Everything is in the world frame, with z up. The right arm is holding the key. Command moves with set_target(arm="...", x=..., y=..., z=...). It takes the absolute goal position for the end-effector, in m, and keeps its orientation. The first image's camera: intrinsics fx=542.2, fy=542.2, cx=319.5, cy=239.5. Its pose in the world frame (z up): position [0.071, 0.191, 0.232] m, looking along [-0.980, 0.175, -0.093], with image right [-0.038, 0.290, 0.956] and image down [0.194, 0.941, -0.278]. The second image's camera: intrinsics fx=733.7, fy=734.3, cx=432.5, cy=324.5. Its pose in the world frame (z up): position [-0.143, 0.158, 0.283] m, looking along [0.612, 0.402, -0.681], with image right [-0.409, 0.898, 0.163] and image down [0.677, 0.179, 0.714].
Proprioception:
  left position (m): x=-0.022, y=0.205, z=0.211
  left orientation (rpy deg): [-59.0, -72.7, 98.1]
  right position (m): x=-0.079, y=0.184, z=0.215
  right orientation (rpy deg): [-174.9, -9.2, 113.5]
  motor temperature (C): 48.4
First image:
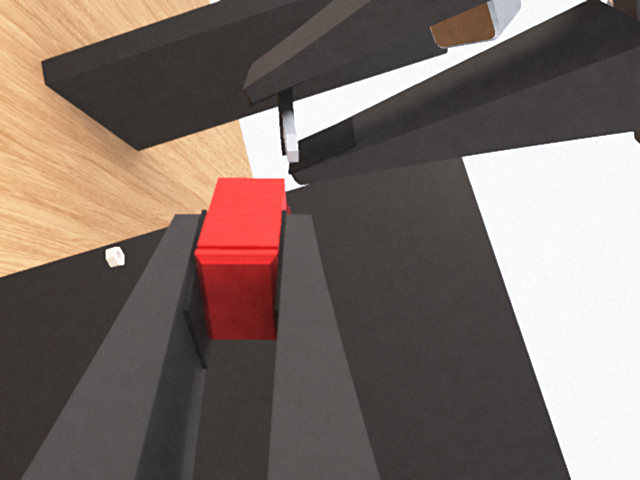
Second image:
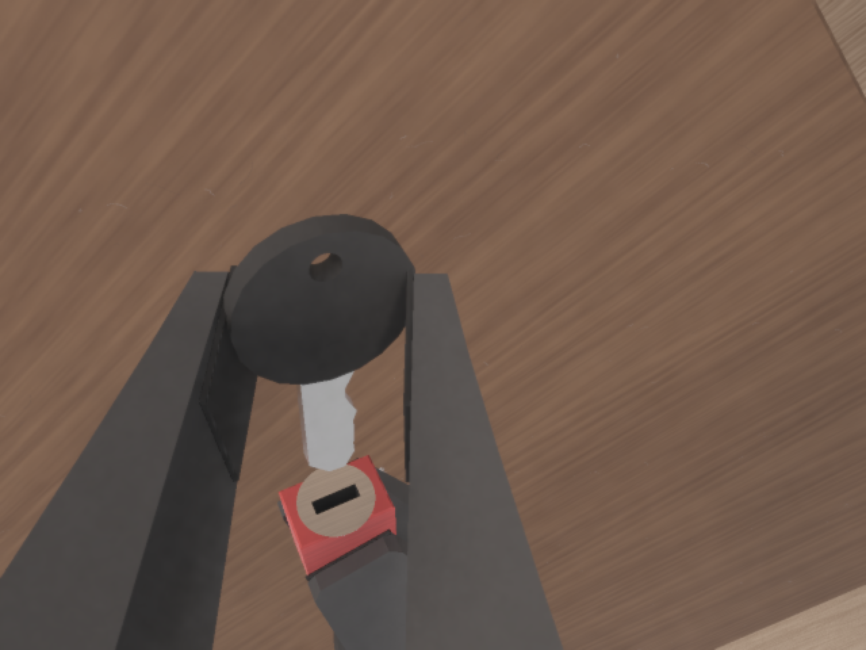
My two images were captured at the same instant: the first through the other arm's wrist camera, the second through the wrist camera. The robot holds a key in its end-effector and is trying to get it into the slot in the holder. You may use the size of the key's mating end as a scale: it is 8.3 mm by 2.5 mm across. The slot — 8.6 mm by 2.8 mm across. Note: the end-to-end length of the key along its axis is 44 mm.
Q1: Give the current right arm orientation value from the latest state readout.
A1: [-174.9, -9.2, 113.5]

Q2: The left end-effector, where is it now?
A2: x=-0.022, y=0.205, z=0.211
